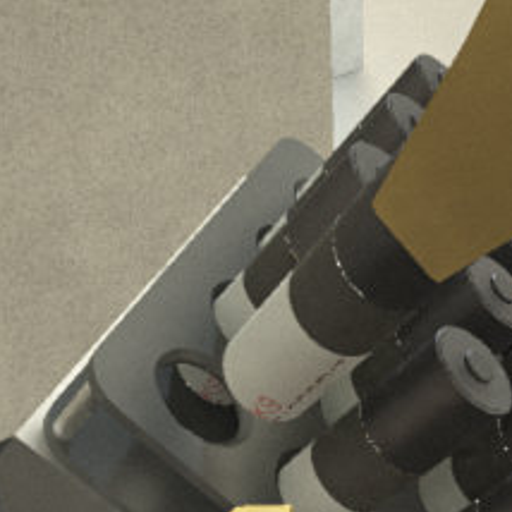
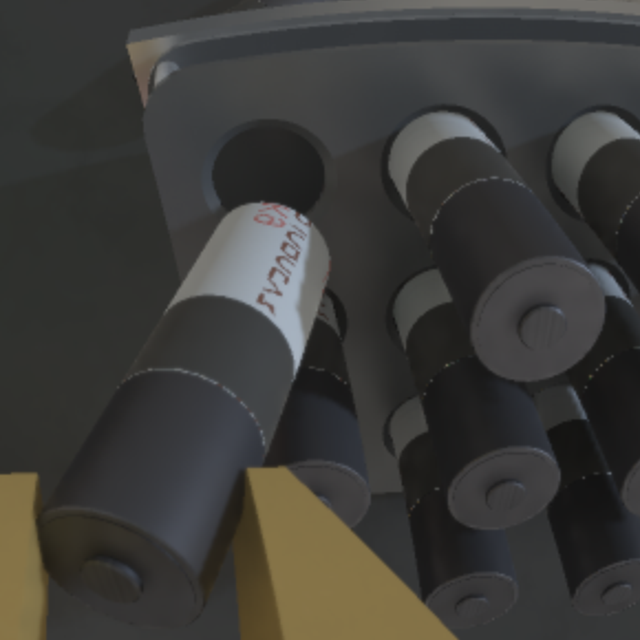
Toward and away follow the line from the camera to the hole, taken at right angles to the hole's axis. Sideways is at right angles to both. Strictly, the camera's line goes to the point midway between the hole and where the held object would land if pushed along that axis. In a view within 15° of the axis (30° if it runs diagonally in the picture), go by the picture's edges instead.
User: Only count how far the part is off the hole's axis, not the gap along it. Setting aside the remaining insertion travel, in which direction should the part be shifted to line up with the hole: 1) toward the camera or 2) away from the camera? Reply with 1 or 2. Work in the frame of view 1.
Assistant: 2
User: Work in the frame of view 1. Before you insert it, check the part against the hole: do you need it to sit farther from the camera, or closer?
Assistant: Farther
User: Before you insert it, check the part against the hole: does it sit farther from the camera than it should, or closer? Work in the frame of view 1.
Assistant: Closer
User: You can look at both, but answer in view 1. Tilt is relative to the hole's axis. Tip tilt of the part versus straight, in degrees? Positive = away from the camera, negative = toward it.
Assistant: +17.6°
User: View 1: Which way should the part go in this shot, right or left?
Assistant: It should go left.
